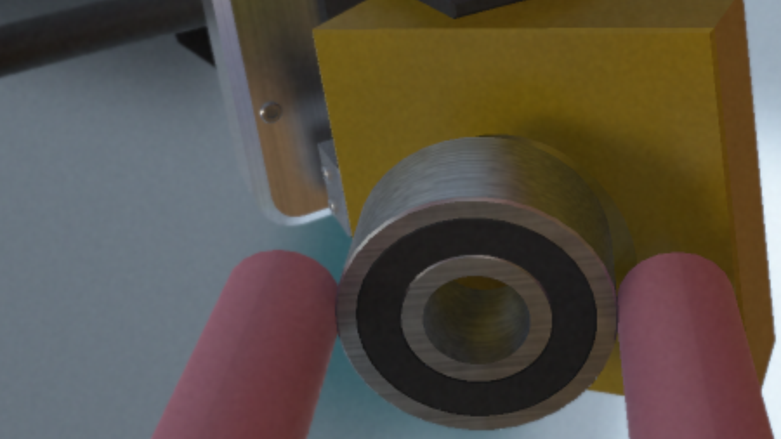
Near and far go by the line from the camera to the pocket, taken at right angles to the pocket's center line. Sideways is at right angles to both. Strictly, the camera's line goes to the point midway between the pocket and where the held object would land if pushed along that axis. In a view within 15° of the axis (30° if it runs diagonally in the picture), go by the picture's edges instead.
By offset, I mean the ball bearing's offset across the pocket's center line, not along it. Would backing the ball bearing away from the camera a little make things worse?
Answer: No

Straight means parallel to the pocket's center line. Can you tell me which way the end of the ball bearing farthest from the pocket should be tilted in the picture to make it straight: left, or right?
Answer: Left

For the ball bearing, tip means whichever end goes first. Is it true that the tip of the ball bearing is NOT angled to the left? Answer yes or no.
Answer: no

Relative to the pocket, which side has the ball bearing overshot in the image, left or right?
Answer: Left
